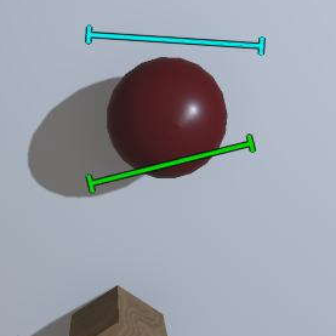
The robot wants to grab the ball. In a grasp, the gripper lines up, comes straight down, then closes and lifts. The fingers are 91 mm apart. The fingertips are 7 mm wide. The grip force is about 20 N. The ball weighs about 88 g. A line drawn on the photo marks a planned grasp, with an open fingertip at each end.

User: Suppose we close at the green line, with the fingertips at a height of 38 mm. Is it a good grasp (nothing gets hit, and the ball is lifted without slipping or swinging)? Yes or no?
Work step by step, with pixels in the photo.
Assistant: Open fingertips: (90, 183) and (250, 143)
Way in: clear.
The fingers overlap it by 20 mm from their tips.
They meet a corner or a slope.
That's too steep for friction to hold.
Answer: No
